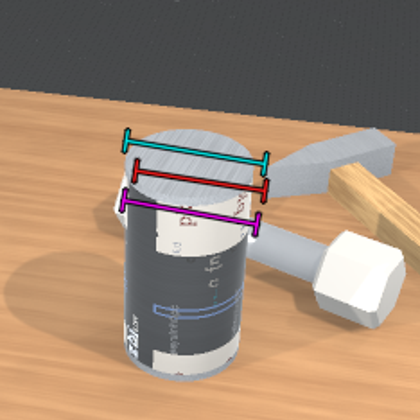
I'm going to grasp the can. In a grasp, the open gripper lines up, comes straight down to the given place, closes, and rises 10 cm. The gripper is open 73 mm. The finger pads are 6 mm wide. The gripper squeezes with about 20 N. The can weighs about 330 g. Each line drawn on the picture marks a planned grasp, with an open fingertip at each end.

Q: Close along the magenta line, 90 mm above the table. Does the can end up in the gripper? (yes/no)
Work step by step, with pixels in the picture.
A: Open fingertips: [123, 200] and [256, 224]
Way in: clear.
The fingers overlap it by 32 mm from their tips.
Width at the pads: 65 mm
Once gripped, the pads press on it head-on.
Weight: about 330 g
Center of mass: [185, 257], 2 mm horizontally from the middle of where it's gripped
The pads can hold that.
Answer: yes
